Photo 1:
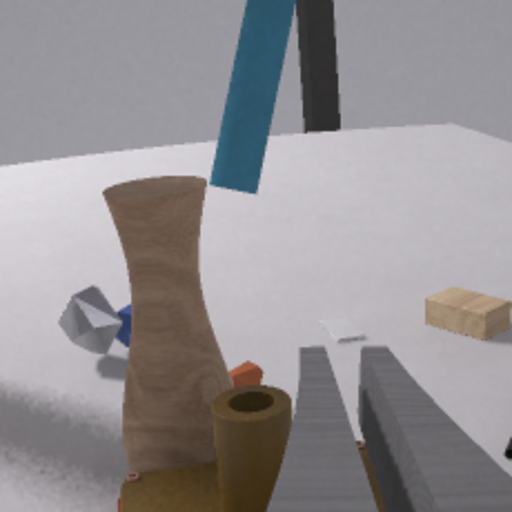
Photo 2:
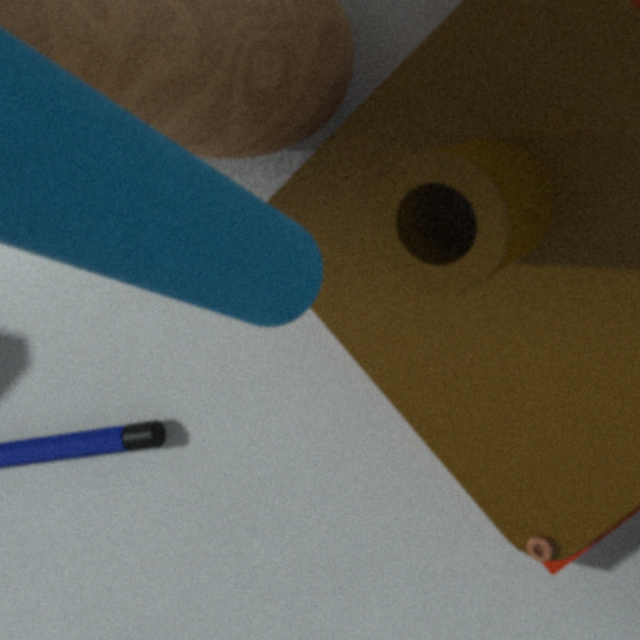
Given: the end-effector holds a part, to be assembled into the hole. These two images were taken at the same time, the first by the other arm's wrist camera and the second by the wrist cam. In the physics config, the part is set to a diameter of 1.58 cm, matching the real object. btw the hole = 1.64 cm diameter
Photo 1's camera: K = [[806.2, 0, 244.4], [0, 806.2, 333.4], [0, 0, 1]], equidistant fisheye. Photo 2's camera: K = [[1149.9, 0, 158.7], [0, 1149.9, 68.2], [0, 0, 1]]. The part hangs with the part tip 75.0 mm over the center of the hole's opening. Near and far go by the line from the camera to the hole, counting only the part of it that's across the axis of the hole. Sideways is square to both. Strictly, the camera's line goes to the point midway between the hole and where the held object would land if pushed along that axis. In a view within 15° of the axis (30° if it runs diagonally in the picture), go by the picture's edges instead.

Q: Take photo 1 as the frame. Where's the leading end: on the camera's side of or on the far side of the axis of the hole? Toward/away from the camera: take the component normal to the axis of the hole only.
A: far side

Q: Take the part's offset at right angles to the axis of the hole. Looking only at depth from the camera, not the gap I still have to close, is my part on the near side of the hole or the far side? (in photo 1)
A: It's on the far side.

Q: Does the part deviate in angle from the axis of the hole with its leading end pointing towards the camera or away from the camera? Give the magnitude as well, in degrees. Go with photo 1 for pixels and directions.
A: 10° towards

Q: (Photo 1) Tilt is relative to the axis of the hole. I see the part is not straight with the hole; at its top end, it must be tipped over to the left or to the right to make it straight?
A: It must be tipped to the left.

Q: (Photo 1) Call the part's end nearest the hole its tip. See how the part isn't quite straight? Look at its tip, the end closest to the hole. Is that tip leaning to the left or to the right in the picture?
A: Left
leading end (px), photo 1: (233, 189)
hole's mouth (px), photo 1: (251, 401)
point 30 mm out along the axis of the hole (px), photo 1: (244, 322)
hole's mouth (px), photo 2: (435, 224)
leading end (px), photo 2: (268, 270)
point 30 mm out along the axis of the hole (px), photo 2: (386, 245)
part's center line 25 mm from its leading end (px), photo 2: (210, 242)
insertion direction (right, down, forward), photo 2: [0.49, -0.01, 0.87]
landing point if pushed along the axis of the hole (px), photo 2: (423, 210)
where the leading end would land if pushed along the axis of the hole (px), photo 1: (249, 397)

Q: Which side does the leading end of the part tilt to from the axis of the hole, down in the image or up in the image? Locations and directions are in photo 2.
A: down

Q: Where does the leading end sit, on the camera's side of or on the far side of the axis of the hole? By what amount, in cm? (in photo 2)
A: 0.11 cm to the far side
